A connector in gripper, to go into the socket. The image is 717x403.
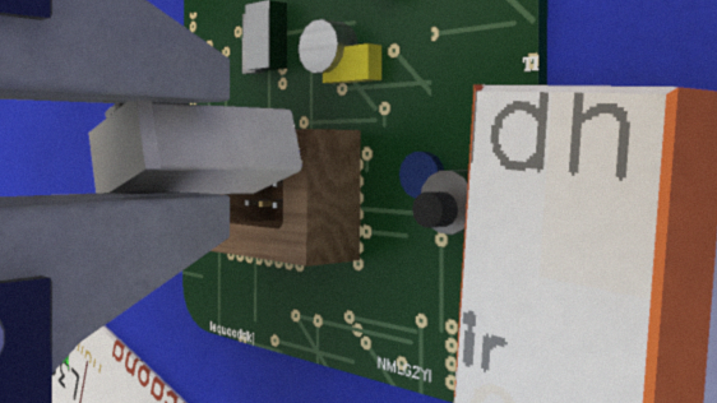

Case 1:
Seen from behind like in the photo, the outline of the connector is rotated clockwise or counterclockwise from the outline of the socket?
counterclockwise

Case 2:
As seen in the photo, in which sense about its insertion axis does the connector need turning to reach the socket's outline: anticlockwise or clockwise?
clockwise

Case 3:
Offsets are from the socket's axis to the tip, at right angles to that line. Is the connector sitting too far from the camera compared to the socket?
No

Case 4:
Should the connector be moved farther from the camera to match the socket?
Yes

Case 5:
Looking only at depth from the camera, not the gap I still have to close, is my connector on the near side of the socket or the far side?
It's on the near side.

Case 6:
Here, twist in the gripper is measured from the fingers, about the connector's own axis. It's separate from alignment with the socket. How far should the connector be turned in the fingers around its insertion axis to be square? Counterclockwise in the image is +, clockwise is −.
-18°

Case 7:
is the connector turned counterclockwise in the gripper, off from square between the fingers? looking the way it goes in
yes

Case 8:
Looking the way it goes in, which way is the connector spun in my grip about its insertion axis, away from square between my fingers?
Counterclockwise

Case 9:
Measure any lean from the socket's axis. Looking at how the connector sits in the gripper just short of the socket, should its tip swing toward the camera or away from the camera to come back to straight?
Its tip should swing 5° away from the camera.

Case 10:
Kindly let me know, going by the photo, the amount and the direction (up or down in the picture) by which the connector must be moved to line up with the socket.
Down, 5.7 mm
